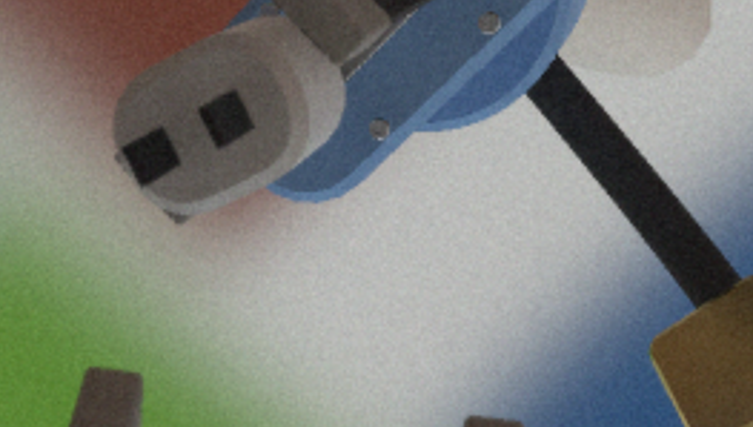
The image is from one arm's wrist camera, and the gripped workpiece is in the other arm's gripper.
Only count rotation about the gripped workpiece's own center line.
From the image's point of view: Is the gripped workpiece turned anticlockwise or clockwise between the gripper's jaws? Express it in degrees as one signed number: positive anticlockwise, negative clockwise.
-18
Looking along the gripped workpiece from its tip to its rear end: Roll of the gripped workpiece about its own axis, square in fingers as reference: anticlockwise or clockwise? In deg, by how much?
clockwise, 18°
